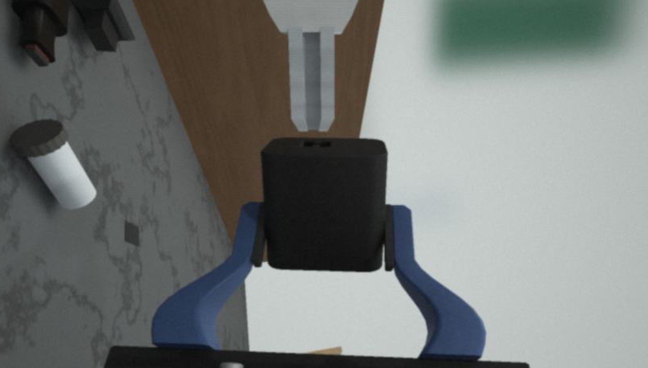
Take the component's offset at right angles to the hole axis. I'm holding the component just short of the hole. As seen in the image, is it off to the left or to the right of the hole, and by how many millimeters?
To the left, 0.6 mm
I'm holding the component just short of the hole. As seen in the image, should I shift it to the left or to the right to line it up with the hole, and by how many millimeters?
To the right, 0.6 mm
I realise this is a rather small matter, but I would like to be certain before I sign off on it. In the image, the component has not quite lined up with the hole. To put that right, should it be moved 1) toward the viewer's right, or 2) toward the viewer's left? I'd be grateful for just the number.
1
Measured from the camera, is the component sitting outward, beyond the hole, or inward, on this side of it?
Inward
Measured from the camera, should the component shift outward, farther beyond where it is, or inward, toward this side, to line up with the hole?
Outward
